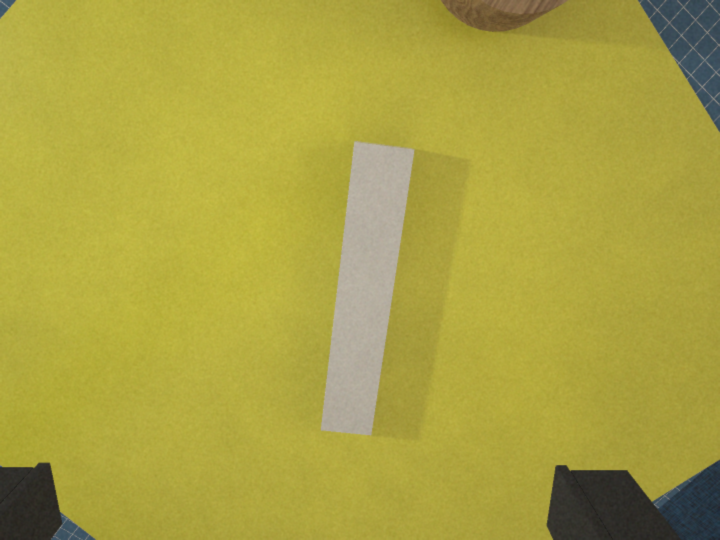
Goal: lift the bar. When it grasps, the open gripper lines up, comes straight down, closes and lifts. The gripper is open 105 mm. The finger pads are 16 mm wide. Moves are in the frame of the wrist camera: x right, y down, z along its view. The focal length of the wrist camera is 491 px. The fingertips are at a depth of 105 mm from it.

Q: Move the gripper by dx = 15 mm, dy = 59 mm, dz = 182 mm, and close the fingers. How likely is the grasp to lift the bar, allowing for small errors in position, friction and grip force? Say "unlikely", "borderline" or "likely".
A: unlikely

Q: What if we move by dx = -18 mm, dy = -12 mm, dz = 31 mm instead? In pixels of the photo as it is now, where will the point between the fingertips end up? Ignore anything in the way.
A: [254, 399]
